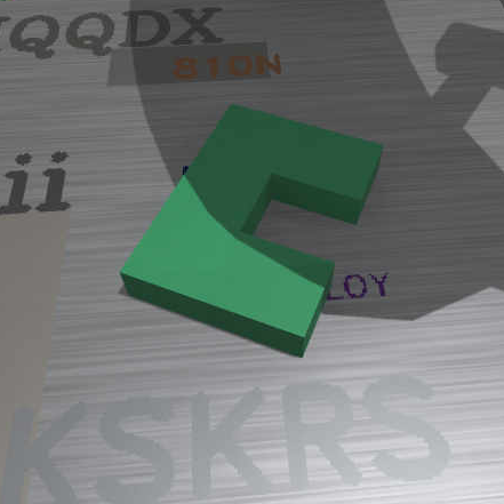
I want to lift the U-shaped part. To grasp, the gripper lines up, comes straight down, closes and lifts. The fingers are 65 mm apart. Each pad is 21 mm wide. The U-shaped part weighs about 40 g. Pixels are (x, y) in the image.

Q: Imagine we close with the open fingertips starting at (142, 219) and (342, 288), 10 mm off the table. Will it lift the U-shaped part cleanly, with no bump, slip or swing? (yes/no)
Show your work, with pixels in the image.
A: Way in: clear.
The fingers overlap it by 3 mm from their tips.
Width at the pads: 55 mm
Once gripped, the pads press on it head-on.
Weight: about 40 g
Center of mass: (254, 213), 19 mm horizontally from the middle of where it's gripped
The pads can hold that.
Answer: yes
